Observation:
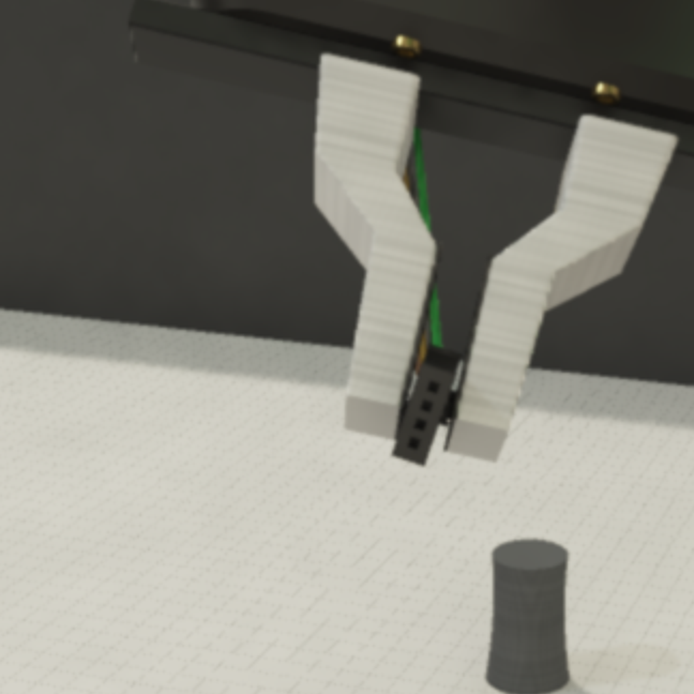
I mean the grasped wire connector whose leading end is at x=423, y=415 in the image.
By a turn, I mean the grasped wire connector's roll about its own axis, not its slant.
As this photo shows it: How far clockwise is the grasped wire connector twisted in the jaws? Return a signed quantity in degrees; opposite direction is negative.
6

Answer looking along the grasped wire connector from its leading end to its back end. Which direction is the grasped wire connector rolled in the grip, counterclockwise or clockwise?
Clockwise

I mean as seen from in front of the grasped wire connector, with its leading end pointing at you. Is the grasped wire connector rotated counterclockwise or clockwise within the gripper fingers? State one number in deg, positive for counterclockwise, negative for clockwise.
-6
